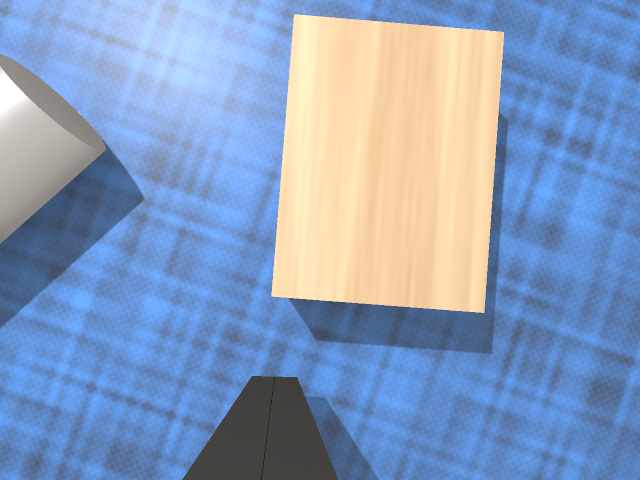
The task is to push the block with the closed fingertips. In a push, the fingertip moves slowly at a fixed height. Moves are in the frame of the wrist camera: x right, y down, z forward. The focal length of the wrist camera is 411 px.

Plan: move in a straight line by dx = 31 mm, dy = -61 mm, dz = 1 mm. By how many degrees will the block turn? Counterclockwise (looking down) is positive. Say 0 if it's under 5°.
0

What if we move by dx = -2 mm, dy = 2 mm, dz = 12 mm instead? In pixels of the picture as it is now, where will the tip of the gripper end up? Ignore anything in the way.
[275, 380]

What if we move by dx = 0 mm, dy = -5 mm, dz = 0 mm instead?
[276, 372]
